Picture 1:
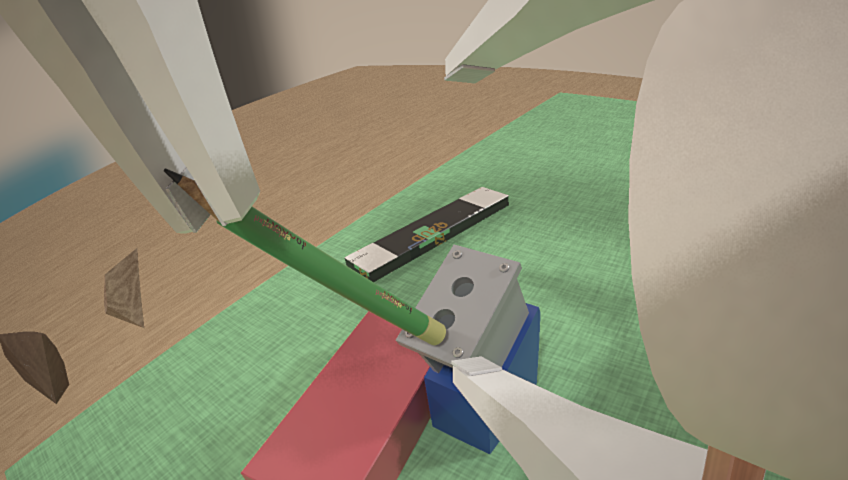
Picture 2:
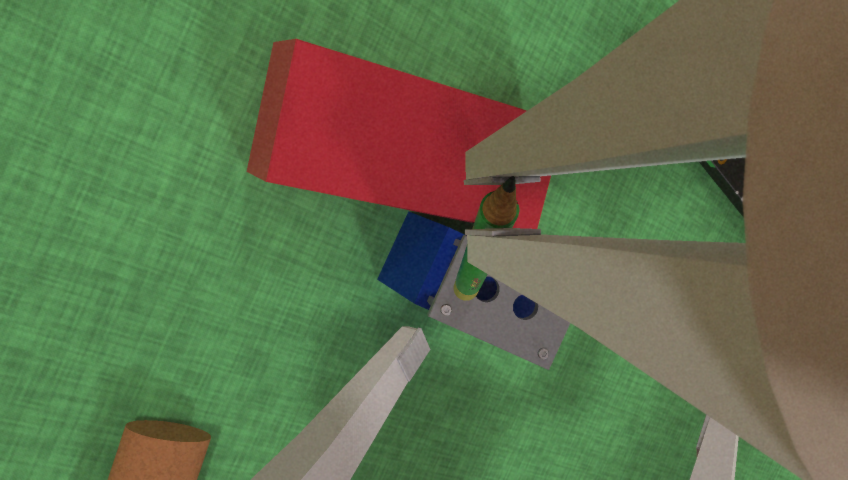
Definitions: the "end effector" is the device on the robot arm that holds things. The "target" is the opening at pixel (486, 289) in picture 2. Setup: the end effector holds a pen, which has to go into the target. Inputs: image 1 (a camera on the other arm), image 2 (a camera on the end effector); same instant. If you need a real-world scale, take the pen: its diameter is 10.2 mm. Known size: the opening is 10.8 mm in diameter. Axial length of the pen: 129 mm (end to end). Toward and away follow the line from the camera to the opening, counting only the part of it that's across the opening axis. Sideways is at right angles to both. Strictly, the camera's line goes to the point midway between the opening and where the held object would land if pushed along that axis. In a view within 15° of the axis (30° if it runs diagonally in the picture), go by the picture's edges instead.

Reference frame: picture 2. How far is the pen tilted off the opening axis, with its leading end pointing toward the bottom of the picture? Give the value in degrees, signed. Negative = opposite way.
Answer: 18
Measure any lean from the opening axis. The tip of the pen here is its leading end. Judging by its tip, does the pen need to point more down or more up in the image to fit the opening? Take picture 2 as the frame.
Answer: up
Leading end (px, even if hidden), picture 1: [437, 335]
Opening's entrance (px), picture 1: [443, 319]
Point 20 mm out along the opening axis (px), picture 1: [428, 296]
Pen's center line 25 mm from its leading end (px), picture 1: [400, 313]
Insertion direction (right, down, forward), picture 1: [0.35, 0.59, 0.73]
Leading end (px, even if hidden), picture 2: [465, 288]
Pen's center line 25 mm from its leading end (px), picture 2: [471, 275]
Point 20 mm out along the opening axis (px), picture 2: [496, 295]
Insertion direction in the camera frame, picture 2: [-0.10, -0.05, 0.99]
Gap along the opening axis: 3.2 mm
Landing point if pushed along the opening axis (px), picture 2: [464, 287]
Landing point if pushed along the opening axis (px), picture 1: [440, 338]
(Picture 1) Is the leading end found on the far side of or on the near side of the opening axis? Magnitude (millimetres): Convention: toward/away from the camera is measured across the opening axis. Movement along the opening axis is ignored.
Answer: 7.1 mm to the near side
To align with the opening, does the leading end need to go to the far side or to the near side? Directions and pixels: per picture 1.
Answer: Far side
